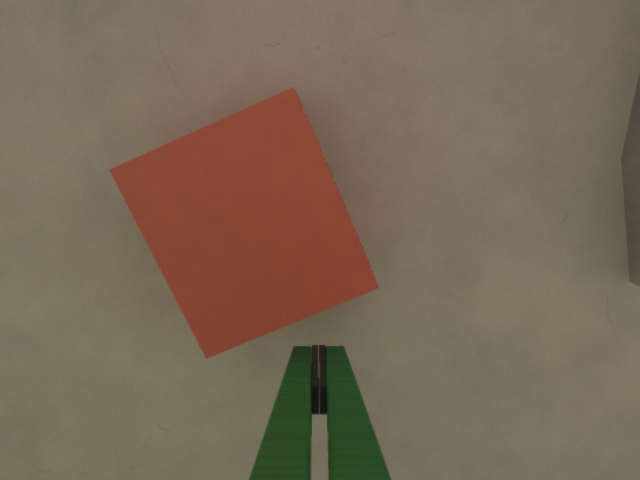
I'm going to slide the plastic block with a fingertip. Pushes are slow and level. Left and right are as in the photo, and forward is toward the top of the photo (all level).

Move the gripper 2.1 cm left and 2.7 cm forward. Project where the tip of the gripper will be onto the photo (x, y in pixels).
(251, 276)

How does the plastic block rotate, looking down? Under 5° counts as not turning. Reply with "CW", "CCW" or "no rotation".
CW
